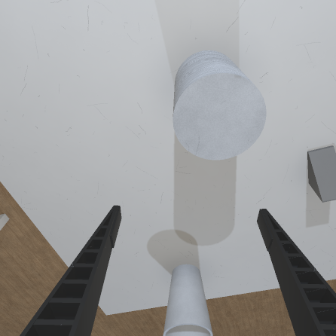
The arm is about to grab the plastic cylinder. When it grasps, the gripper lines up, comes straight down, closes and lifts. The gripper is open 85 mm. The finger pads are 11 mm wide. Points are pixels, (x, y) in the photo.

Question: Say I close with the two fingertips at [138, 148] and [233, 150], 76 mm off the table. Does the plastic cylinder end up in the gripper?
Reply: No
